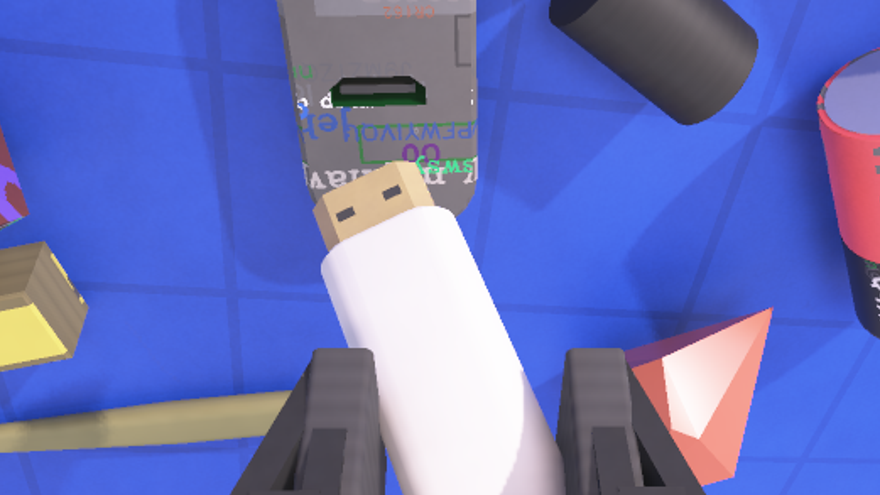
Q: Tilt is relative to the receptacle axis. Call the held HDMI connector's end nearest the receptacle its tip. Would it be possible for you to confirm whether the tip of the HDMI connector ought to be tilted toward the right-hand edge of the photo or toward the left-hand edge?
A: It ought to be tilted toward the right-hand edge.
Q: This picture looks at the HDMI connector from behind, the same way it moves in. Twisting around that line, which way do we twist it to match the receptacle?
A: Clockwise.
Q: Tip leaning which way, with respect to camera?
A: Toward the camera.
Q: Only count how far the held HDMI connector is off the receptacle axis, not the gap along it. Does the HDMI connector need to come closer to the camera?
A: No.
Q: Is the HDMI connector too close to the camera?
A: Yes.
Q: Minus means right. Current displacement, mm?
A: 2 mm
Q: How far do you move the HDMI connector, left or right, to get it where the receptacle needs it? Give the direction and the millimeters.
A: 2 mm right
